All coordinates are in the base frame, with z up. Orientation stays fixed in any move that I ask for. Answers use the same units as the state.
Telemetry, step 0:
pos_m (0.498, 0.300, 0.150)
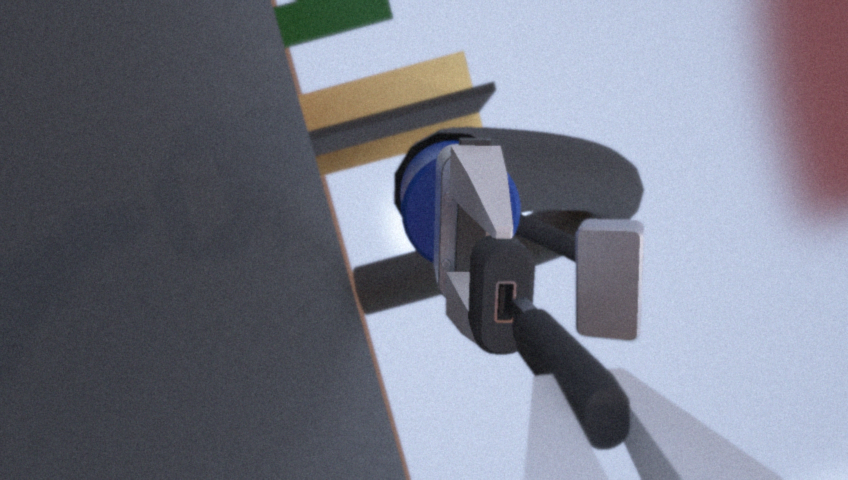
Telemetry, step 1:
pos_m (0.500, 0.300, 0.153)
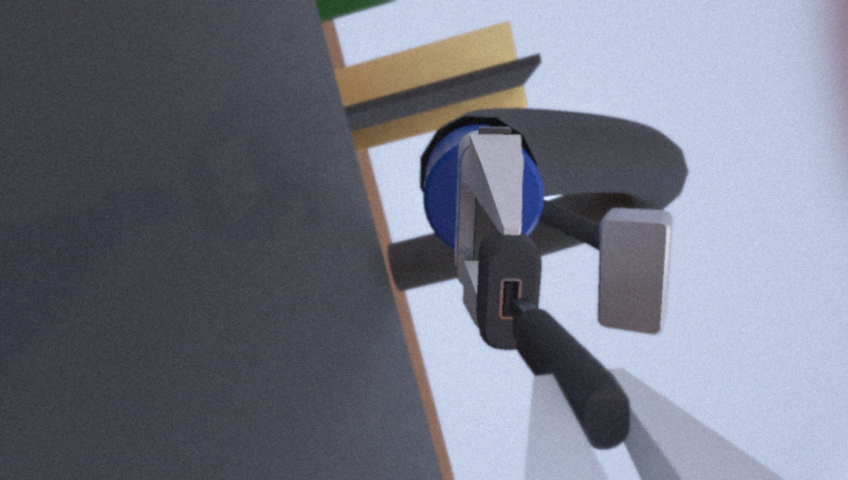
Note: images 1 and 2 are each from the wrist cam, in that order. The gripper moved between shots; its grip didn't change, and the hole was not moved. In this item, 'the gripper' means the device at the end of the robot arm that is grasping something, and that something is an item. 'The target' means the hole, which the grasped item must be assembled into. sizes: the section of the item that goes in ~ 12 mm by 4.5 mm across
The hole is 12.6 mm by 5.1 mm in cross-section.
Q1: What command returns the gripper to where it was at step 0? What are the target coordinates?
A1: (0.498, 0.300, 0.150)

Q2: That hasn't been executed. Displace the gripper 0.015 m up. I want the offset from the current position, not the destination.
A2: (0.000, 0.000, 0.015)
